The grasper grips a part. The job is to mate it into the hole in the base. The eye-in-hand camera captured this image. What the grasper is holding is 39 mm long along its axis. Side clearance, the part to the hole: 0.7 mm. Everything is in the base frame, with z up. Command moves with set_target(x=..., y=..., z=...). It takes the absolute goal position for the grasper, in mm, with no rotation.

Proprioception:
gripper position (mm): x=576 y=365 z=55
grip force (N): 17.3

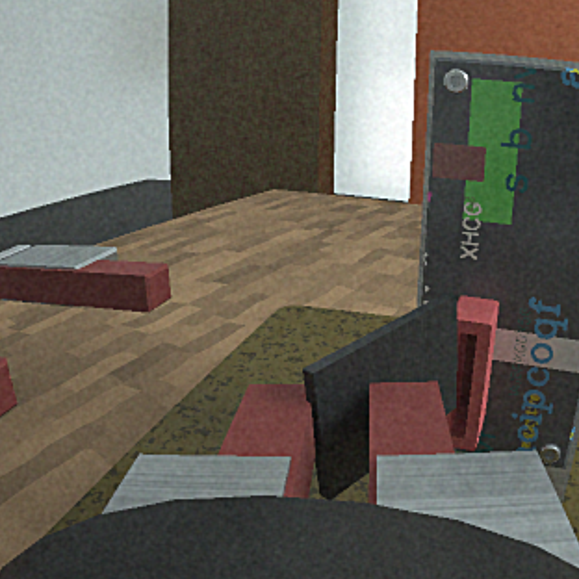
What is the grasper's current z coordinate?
55
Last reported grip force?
17.3 N
